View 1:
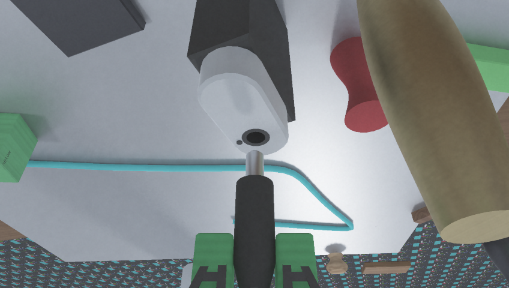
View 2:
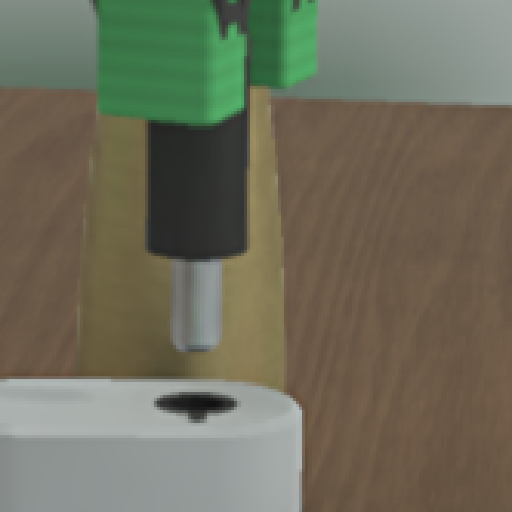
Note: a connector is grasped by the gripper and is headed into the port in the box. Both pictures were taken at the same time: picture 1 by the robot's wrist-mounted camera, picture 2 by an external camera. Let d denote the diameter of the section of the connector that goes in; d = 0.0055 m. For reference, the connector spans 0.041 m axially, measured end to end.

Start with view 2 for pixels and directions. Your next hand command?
It's lined up and straight, so guide it straight in.
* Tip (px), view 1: (254, 153)
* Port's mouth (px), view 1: (255, 137)
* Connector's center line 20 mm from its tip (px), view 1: (254, 212)
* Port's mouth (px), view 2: (196, 403)
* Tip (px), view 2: (195, 347)
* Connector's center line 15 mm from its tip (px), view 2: (197, 211)
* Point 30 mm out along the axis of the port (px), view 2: (199, 132)
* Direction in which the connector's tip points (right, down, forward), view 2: [-0.01, 0.96, 0.28]
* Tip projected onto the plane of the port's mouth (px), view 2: (194, 404)
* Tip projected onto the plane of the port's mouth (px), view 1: (254, 137)
